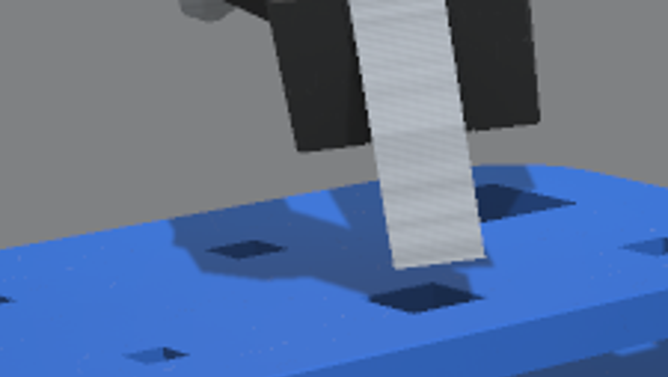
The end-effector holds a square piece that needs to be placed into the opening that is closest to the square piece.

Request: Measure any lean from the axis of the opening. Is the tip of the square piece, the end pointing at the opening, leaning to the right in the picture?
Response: Yes
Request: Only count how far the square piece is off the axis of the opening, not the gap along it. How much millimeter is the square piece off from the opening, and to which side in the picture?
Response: 2.5 mm to the right
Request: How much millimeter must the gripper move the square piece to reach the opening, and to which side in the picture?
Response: 2.5 mm to the left
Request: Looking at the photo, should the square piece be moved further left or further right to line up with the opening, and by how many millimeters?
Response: Further left, 2.5 mm
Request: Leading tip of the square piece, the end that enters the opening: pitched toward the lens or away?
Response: Away
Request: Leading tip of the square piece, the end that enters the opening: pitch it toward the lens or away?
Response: Toward the lens
